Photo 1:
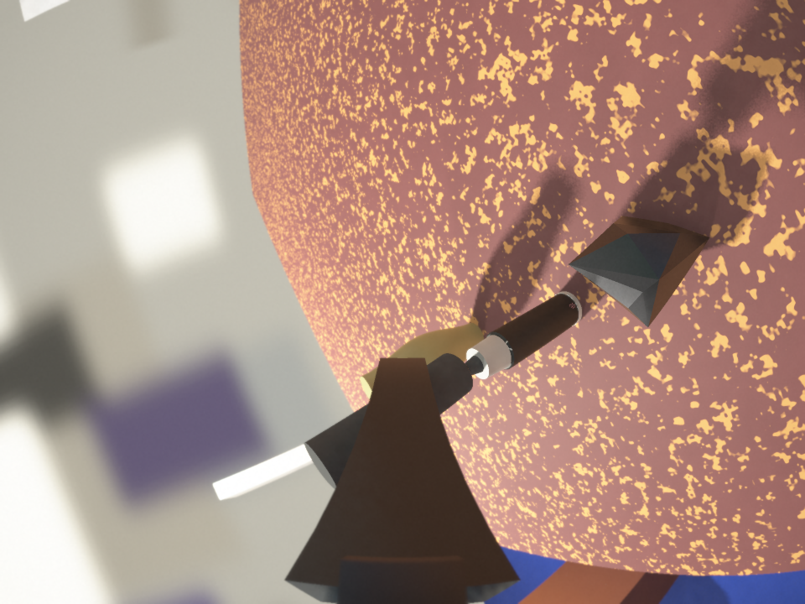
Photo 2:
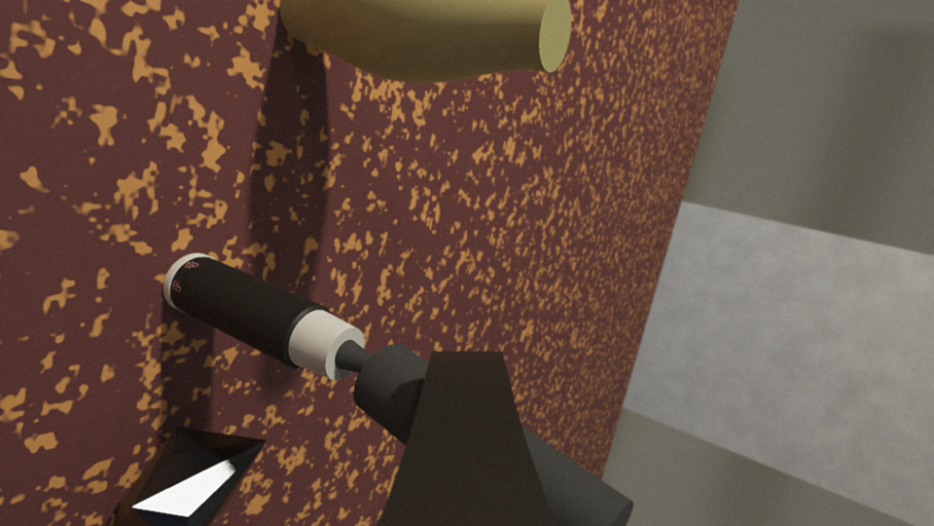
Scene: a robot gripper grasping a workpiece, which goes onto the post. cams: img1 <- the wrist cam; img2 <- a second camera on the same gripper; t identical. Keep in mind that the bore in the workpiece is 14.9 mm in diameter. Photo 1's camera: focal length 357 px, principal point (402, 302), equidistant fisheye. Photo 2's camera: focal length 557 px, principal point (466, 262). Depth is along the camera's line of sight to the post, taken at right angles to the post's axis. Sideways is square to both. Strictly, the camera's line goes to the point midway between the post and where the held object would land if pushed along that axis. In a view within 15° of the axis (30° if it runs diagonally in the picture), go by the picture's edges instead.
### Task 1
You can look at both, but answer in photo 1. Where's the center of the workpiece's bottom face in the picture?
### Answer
(456, 373)
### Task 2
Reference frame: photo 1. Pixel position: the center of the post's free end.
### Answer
(462, 372)
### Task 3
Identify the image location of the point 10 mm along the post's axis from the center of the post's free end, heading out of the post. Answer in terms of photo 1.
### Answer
(440, 384)
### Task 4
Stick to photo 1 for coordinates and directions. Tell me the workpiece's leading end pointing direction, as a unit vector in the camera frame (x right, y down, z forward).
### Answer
[0.75, -0.39, 0.54]
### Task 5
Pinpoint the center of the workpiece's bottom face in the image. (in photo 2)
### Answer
(381, 376)
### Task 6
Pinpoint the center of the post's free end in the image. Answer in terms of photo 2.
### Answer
(369, 365)
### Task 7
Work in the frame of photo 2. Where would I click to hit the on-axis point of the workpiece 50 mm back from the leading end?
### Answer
(568, 515)
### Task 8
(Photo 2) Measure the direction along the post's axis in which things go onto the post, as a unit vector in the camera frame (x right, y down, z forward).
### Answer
[-0.84, -0.27, 0.46]
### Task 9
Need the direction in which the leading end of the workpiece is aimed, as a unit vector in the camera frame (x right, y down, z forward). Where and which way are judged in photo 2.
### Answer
[-0.75, -0.39, 0.54]
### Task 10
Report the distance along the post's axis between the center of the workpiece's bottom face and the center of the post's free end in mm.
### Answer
3 mm
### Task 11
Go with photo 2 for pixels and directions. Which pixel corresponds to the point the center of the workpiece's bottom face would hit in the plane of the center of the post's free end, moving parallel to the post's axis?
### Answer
(371, 371)
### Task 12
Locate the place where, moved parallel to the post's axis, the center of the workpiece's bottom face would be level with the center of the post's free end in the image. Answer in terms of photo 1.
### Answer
(462, 369)
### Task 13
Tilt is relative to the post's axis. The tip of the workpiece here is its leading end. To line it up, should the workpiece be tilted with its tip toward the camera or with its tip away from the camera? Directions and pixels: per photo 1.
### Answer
Tilt it 7° with its tip toward the camera.
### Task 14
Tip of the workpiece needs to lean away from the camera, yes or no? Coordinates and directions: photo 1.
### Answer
No
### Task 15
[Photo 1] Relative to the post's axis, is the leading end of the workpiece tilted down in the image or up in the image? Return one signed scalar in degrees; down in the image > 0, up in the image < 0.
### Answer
-6
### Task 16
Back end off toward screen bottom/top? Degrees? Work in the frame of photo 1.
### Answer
Toward screen bottom, 6°
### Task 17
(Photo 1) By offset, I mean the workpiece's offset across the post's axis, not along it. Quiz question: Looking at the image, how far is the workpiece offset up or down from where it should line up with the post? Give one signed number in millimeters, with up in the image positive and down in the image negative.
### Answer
+1 mm
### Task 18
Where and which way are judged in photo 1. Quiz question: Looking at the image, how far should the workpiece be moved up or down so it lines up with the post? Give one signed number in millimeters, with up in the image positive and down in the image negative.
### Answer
-1 mm
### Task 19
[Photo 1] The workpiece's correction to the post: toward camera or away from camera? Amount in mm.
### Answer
Away from camera, 1 mm.
